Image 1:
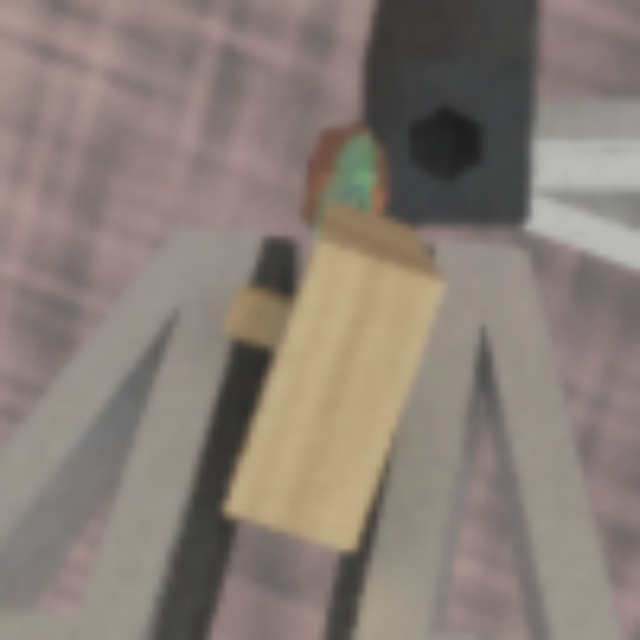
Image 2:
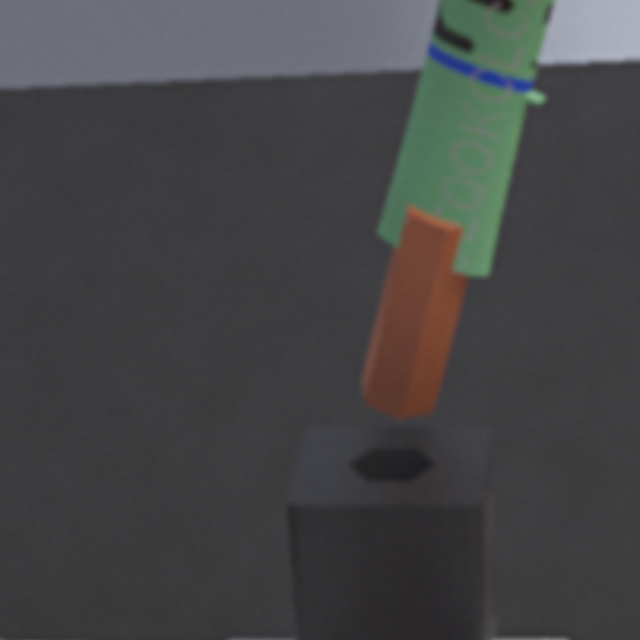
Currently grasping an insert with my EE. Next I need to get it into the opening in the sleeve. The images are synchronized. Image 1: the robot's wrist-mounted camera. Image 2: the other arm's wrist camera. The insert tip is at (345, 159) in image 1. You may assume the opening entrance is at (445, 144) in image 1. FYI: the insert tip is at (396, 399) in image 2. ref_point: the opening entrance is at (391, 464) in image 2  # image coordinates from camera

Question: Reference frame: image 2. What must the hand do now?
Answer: Swing the insert's tail end 14.1° left and 6.7° to the far side, pivoting on its tip. Turn it 20.0° counterclockwise, as seen from its tail end. Shift the insert 6.4 mm to the near side. Then push it straight in.
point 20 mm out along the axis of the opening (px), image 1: (425, 300)
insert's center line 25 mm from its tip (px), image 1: (341, 251)
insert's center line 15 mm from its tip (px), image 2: (447, 194)
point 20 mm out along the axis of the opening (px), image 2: (378, 158)
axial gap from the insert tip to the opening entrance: 1.5 mm
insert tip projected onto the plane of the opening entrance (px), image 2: (397, 420)
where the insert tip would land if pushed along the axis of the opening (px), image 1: (347, 148)
